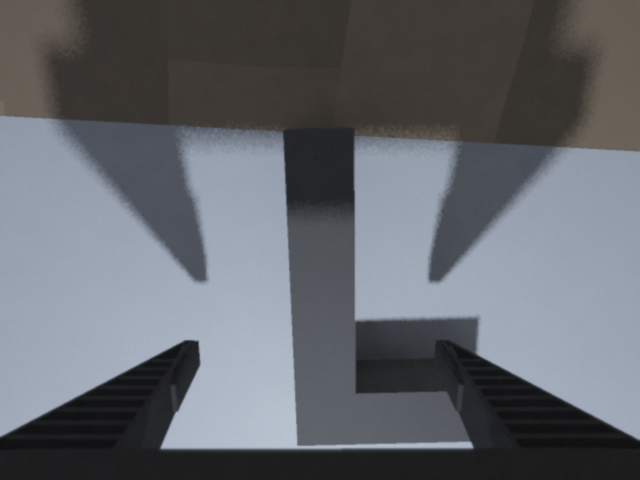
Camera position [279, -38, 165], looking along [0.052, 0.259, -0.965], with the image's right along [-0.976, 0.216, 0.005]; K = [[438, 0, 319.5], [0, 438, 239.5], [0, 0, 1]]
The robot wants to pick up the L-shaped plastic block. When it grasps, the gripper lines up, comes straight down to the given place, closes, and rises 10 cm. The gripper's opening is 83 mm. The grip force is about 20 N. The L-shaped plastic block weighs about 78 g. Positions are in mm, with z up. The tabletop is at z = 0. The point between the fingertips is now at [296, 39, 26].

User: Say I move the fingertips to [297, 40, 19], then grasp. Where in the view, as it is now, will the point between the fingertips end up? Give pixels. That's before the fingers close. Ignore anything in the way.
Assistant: [314, 344]

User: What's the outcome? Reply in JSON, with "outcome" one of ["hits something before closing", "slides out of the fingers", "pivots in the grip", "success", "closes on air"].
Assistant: {"outcome": "success"}

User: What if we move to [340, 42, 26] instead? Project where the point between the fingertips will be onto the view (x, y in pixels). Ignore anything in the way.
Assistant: [201, 382]
